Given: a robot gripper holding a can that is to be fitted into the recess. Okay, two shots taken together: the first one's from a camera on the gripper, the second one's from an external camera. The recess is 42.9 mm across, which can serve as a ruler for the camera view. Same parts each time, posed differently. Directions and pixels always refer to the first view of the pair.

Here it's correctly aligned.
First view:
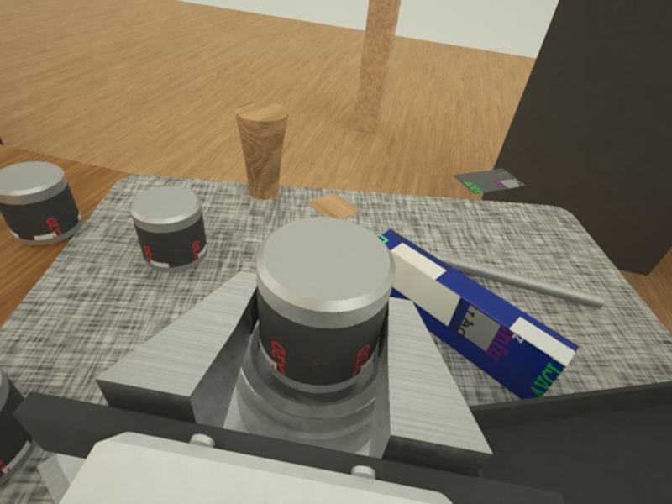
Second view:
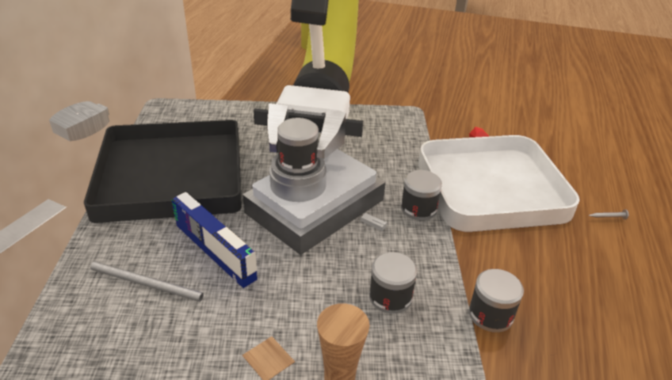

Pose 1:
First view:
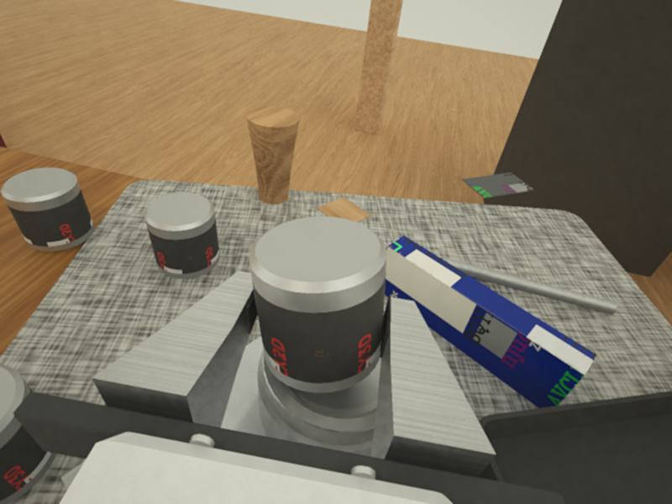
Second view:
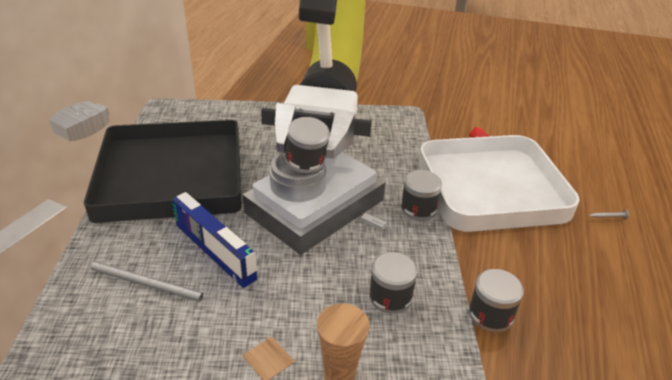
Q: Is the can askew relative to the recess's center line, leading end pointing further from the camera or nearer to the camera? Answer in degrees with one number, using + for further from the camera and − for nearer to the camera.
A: -7.1
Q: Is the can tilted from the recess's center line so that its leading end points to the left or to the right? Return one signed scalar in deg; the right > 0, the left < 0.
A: 7.5
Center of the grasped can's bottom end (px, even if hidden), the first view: x=323, y=348

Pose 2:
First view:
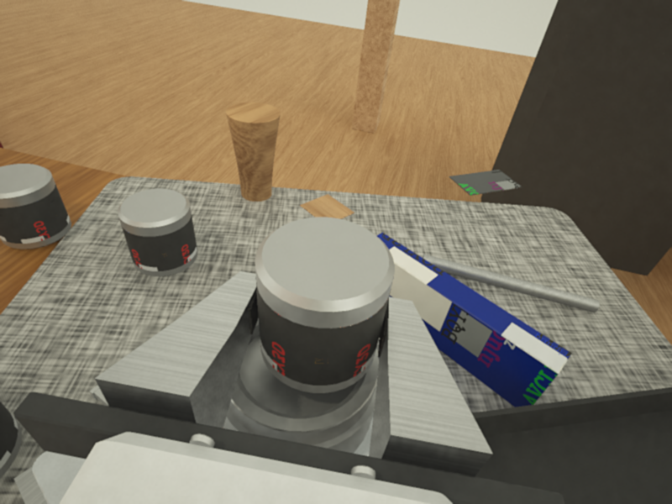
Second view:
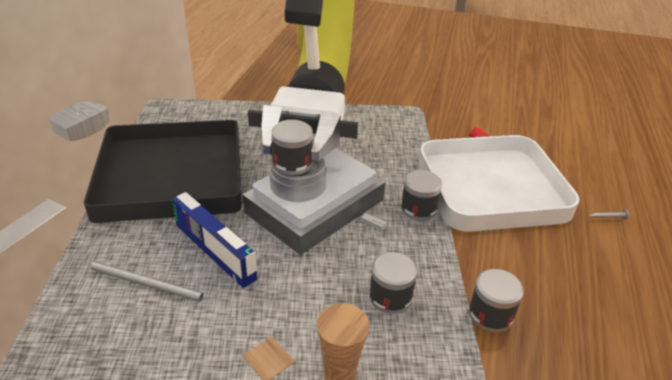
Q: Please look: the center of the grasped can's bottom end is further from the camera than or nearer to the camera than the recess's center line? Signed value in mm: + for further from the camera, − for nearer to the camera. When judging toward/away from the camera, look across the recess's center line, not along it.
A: 4.3
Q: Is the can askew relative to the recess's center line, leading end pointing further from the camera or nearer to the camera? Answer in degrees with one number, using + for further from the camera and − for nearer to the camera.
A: -0.1
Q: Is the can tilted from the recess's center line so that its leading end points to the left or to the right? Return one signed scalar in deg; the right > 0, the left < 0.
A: 0.8
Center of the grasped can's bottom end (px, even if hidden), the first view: x=318, y=344

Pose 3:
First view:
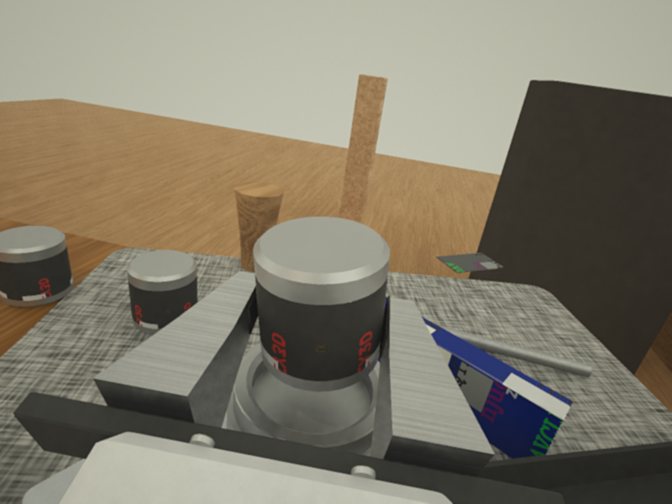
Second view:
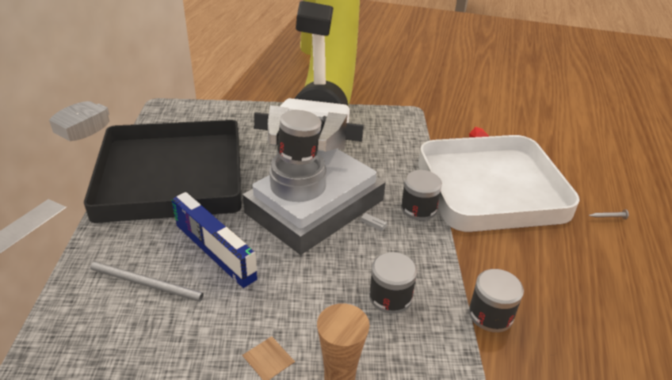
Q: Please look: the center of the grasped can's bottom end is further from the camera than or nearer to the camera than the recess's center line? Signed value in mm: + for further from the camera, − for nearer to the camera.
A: 2.3
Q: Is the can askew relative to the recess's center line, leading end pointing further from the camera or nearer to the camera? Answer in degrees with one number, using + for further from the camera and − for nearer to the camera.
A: 3.5
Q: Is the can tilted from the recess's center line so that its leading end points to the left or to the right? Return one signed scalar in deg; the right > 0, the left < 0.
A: 5.6
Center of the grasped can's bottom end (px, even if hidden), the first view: x=320, y=350
